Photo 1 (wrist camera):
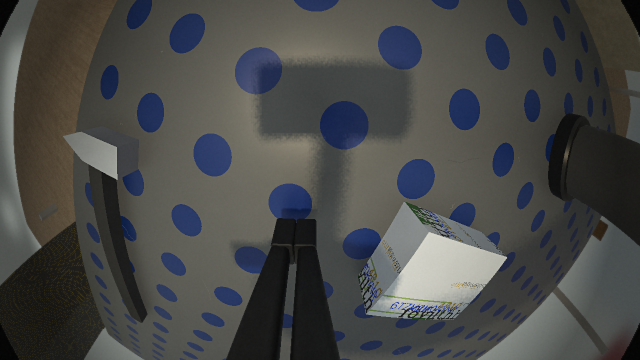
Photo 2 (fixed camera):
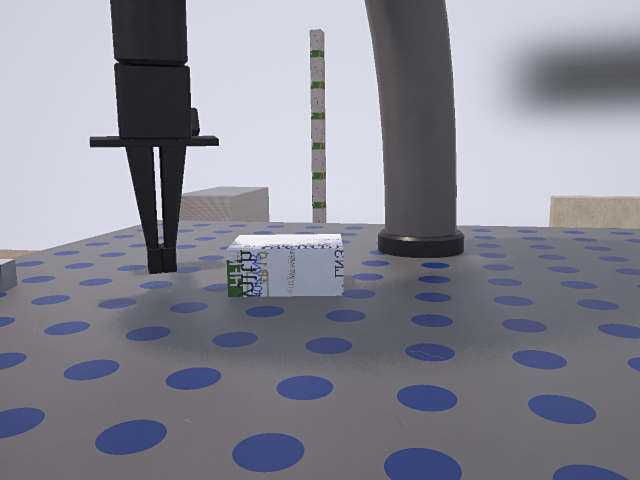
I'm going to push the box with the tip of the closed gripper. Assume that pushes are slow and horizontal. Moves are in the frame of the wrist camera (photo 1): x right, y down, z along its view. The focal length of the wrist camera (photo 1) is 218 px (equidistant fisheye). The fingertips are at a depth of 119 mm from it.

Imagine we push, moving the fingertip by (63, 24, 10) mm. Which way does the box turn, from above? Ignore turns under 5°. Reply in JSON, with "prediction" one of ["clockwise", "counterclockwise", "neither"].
{"prediction": "neither"}

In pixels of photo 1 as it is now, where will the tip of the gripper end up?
(397, 258)

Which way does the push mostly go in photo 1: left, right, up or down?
right

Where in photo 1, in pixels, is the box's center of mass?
(435, 270)

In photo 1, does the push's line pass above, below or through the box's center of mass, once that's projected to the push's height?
Through it

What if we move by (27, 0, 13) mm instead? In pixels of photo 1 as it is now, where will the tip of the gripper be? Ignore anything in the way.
(343, 223)
